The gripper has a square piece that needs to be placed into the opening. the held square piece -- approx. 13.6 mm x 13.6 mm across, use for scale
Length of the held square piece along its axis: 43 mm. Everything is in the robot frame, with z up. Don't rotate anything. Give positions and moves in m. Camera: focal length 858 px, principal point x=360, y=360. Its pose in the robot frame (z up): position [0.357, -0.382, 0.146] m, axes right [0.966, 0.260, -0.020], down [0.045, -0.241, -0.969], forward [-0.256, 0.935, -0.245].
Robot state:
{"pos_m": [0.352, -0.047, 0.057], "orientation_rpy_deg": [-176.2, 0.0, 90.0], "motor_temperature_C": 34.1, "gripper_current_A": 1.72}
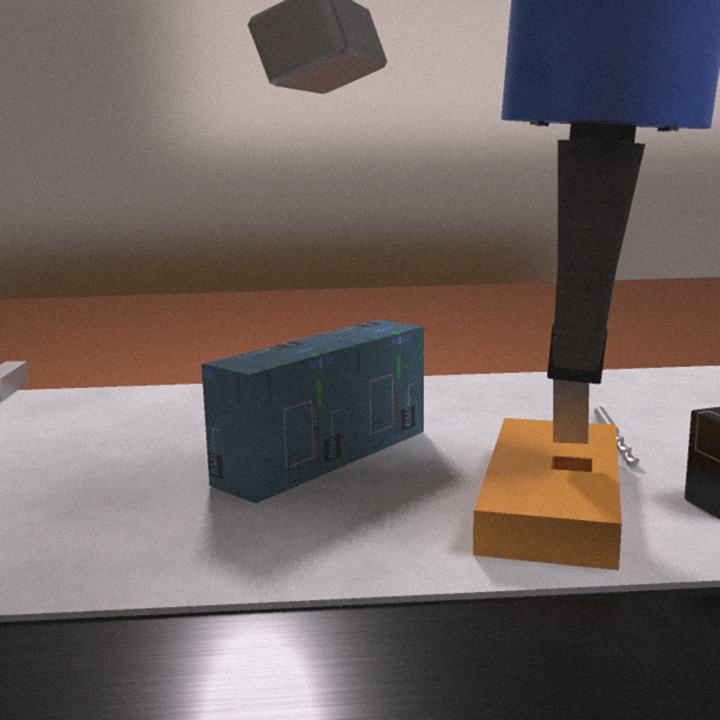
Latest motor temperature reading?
34.1 C
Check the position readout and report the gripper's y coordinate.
-0.047 m
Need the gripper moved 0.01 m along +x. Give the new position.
[0.362, -0.047, 0.057]
